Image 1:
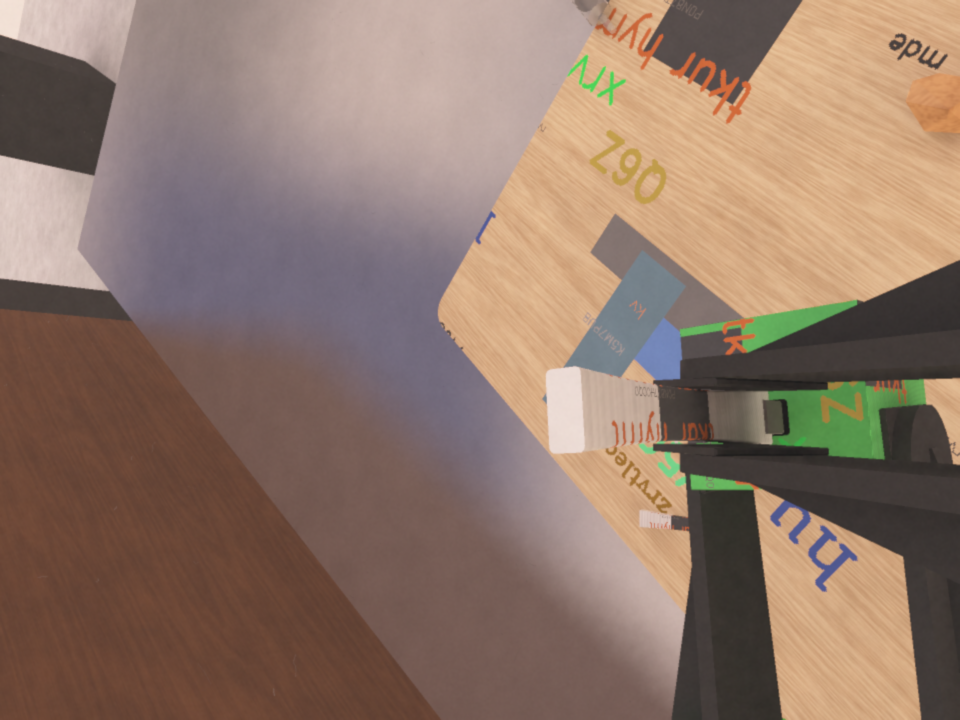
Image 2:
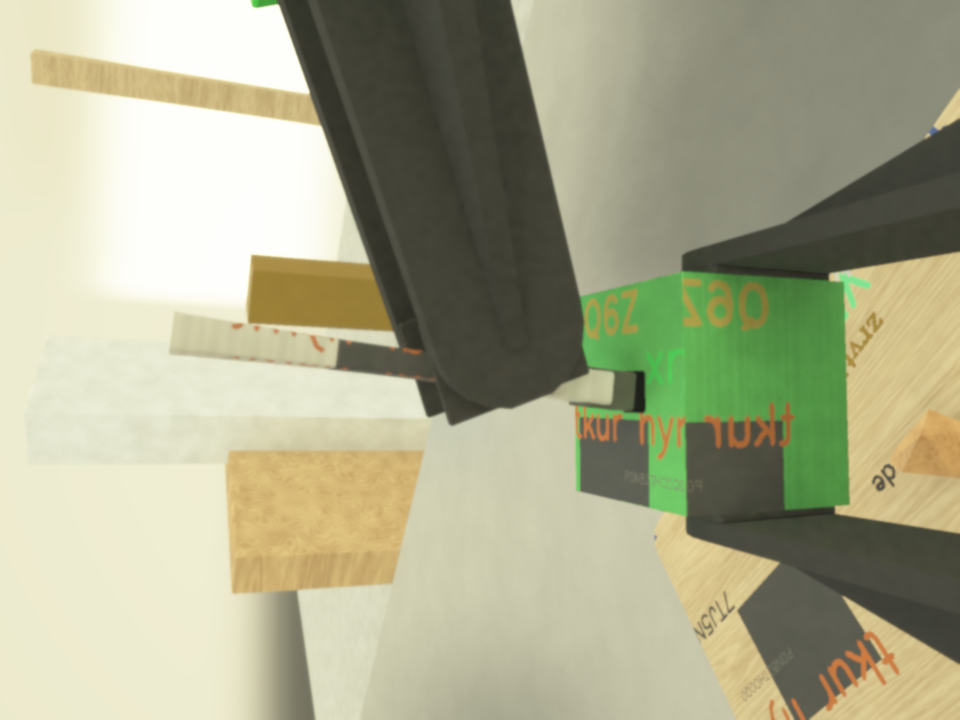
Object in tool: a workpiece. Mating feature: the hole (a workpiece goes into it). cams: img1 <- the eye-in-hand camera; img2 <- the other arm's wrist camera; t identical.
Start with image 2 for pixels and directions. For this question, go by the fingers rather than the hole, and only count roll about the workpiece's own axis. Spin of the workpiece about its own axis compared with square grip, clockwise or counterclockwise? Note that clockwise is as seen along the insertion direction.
counterclockwise
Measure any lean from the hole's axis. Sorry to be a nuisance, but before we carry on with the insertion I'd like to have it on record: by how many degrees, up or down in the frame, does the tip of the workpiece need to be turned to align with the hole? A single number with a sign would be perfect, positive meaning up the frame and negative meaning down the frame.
+6°
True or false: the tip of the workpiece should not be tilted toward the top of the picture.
False
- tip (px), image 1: [766, 418]
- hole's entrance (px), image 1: [771, 418]
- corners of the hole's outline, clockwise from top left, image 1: [753, 402], [786, 399], [789, 434], [756, 436]
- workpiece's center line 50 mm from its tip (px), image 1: [641, 413]
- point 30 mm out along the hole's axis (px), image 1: [687, 416]
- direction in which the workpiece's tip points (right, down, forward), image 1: [0.64, 0.07, 0.76]
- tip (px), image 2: [624, 392]
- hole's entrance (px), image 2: [633, 391]
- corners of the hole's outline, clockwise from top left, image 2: [622, 372], [644, 371], [645, 412], [623, 411]
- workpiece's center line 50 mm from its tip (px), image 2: [319, 352]
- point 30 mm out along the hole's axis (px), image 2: [462, 392]
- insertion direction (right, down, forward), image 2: [0.93, 0.01, 0.36]
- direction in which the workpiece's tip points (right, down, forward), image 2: [0.93, 0.13, 0.35]
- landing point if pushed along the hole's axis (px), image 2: [633, 392]
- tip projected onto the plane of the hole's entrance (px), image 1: [770, 418]
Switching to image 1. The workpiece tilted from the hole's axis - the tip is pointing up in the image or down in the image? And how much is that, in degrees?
0 degrees
